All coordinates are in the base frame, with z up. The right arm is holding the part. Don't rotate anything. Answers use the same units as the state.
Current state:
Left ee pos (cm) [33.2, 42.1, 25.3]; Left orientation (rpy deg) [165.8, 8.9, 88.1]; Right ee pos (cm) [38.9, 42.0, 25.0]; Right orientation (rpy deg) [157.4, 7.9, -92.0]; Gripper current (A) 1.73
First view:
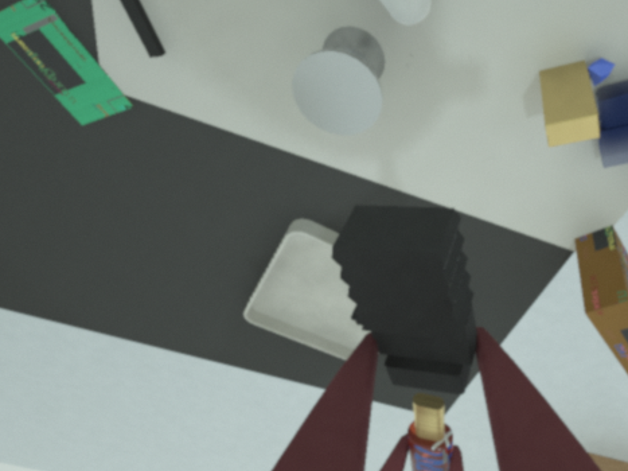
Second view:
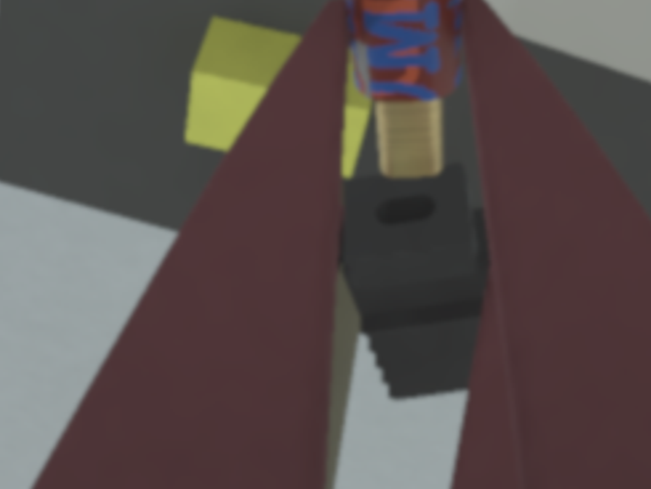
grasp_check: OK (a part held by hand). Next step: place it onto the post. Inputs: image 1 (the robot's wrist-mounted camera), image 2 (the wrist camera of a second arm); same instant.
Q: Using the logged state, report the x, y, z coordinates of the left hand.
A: [33.2, 42.1, 25.3]
